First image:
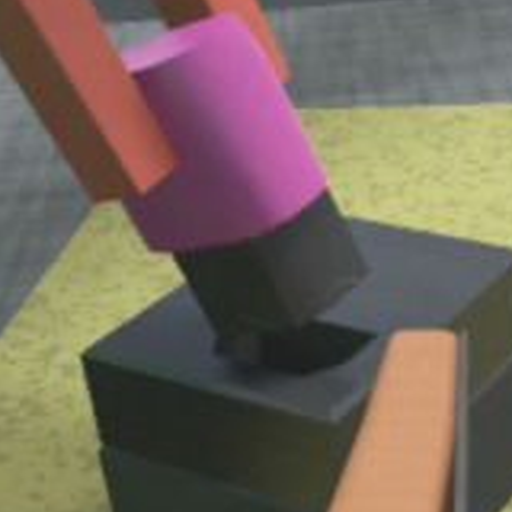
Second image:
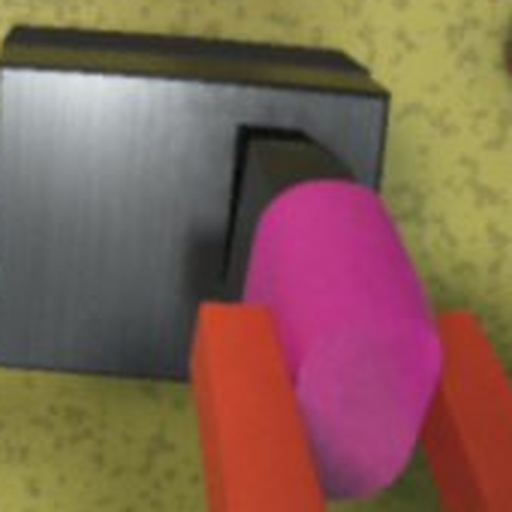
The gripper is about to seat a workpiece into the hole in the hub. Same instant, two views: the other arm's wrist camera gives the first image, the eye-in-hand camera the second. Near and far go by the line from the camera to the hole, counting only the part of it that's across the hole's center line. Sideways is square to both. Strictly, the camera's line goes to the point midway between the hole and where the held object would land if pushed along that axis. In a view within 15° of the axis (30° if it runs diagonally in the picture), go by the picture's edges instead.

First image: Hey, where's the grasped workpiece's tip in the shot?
(285, 306)

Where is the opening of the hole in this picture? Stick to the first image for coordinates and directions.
(286, 341)

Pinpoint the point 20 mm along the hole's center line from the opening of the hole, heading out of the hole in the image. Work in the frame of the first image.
(267, 212)

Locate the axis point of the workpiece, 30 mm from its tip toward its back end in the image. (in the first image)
(180, 112)

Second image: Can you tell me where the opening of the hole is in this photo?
(280, 208)

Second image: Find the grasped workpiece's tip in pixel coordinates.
(288, 213)

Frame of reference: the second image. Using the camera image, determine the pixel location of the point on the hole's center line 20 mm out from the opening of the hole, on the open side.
(301, 249)

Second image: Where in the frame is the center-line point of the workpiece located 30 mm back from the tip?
(340, 363)

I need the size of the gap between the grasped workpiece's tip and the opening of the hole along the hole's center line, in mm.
6.0 mm

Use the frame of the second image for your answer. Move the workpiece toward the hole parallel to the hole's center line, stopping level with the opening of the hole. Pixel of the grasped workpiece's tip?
(282, 202)

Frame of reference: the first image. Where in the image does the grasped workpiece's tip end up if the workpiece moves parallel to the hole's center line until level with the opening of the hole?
(291, 343)

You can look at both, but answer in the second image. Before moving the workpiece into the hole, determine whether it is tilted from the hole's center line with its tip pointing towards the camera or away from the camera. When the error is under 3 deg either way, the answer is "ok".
towards

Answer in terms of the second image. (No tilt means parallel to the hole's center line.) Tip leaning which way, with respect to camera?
Toward the camera.

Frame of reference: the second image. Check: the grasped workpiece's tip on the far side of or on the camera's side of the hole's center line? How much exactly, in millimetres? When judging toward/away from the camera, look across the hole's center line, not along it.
camera's side, 0.7 mm

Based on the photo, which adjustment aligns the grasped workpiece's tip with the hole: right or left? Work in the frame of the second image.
left

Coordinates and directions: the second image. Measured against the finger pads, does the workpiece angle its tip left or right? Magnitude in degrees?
0 deg

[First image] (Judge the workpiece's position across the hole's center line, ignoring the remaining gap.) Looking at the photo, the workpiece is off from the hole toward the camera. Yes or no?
Yes

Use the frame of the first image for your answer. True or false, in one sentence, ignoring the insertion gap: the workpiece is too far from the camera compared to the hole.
False, it is not too far from the camera.
